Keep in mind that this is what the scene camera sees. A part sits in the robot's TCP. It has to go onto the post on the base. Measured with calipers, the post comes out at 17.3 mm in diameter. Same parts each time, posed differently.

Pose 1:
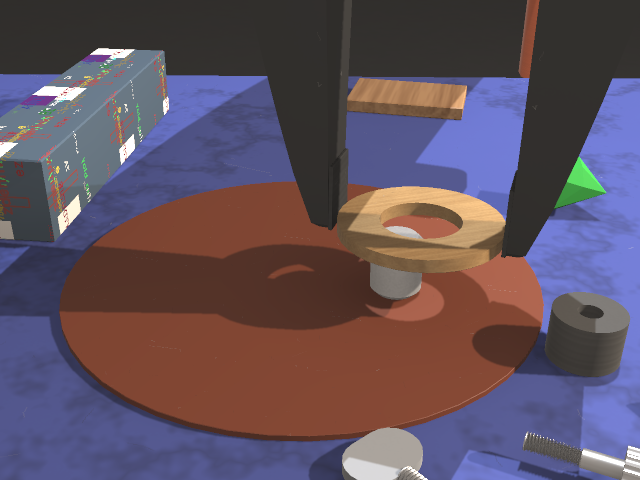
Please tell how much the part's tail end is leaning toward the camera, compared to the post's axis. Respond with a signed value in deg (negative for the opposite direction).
-1
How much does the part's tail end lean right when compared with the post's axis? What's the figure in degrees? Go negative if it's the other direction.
0
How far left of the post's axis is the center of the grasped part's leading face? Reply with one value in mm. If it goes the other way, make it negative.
-7
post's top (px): (398, 235)
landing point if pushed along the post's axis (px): (419, 236)
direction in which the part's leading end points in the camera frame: [0.00, 0.89, 0.46]

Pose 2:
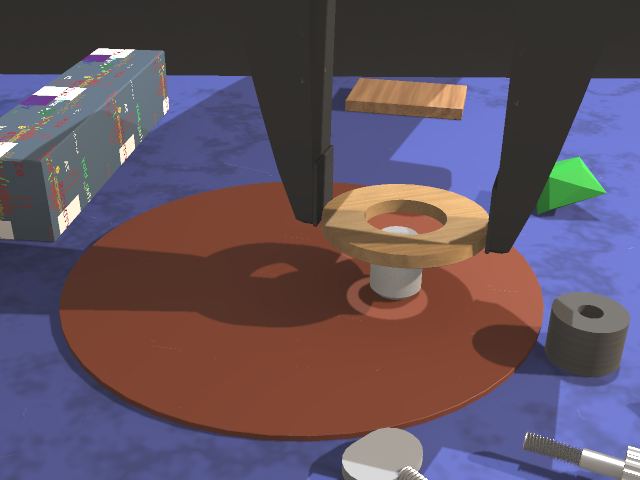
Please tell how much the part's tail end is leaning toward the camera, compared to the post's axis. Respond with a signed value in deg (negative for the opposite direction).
-1
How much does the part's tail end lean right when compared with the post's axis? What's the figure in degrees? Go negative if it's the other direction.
0
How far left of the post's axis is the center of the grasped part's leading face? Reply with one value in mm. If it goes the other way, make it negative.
-2
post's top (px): (398, 235)
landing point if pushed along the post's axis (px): (404, 235)
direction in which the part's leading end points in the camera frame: [-0.01, 0.89, 0.45]

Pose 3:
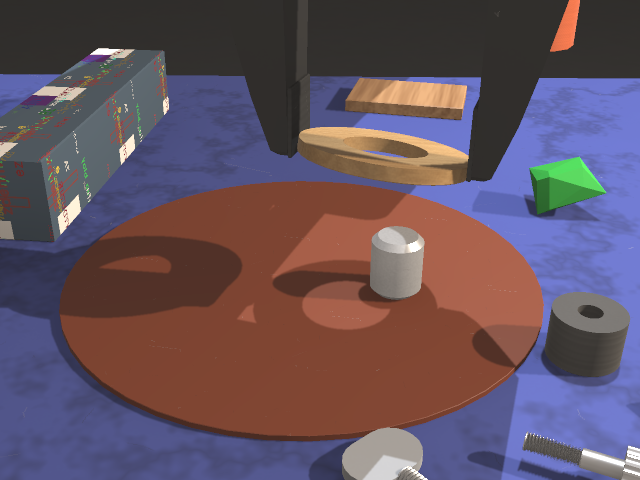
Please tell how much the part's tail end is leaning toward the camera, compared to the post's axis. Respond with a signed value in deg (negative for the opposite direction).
-10
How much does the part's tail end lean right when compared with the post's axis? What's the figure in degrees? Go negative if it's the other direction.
7
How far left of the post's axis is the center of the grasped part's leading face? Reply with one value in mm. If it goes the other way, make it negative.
6
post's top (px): (398, 235)
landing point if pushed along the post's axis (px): (379, 235)
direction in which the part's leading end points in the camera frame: [-0.14, 0.94, 0.32]

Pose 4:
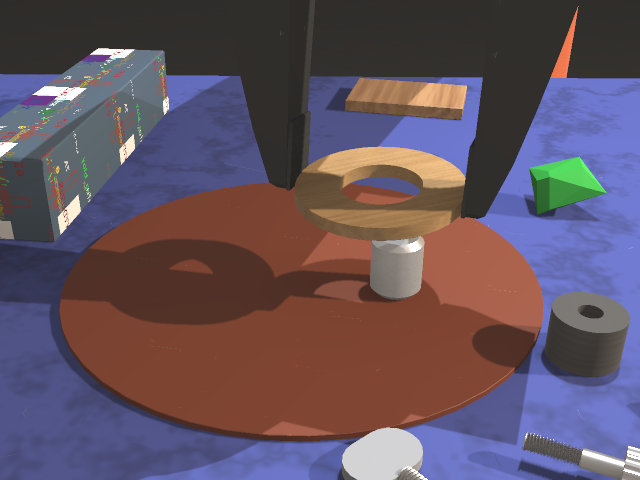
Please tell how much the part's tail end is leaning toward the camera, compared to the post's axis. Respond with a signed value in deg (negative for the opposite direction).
4
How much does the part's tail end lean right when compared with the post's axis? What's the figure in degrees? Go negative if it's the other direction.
-2
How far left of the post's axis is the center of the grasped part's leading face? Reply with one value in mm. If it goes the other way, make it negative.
6
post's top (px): (398, 235)
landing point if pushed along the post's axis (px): (378, 235)
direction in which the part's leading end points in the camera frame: [0.04, 0.85, 0.53]

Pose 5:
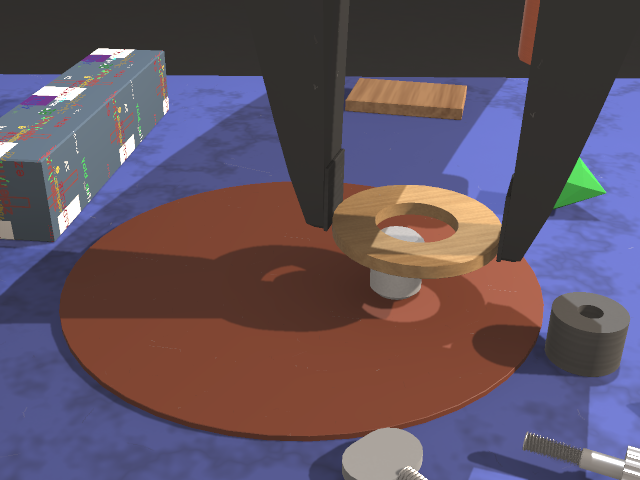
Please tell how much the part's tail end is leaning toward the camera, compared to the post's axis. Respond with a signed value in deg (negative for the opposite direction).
2
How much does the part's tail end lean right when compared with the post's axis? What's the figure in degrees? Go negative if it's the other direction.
1
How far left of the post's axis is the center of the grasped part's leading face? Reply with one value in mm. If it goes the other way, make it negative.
-6
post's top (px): (398, 235)
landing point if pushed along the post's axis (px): (415, 238)
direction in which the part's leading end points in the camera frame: [-0.02, 0.87, 0.50]

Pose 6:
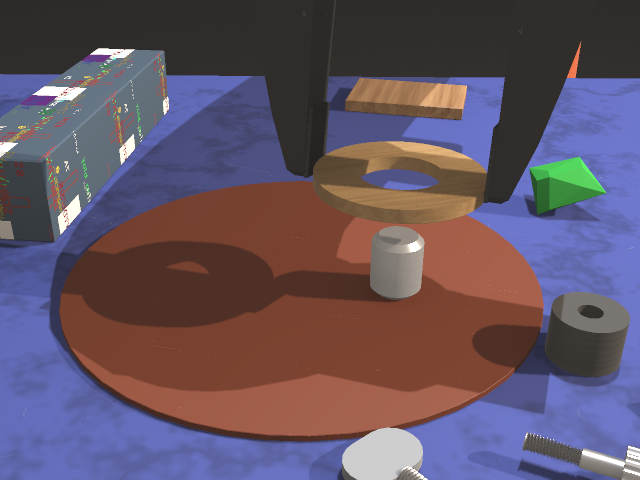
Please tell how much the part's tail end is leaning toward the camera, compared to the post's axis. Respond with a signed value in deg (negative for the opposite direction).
0
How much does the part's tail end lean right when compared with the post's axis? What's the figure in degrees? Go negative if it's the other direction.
0
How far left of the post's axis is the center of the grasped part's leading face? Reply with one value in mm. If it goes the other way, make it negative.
1
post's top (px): (398, 235)
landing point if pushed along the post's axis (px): (396, 239)
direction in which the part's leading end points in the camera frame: [-0.01, 0.88, 0.47]

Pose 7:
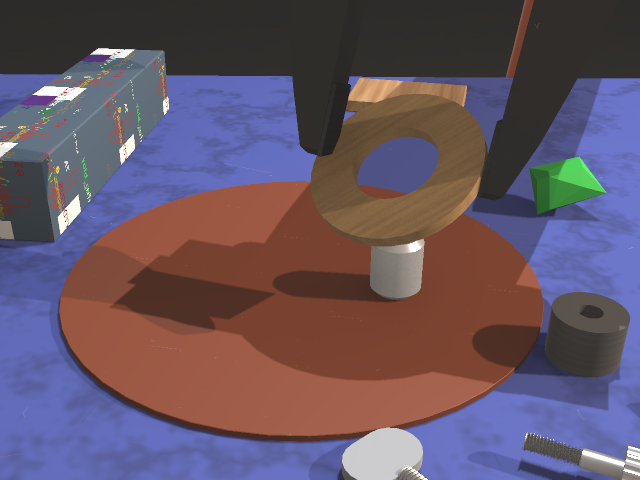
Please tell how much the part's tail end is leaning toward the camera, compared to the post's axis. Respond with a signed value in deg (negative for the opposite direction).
29
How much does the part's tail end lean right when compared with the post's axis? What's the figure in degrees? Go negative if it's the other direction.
-18
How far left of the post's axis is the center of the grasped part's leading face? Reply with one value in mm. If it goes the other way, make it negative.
1
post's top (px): (398, 235)
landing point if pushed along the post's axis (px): (394, 245)
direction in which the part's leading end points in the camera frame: [0.35, 0.54, 0.77]
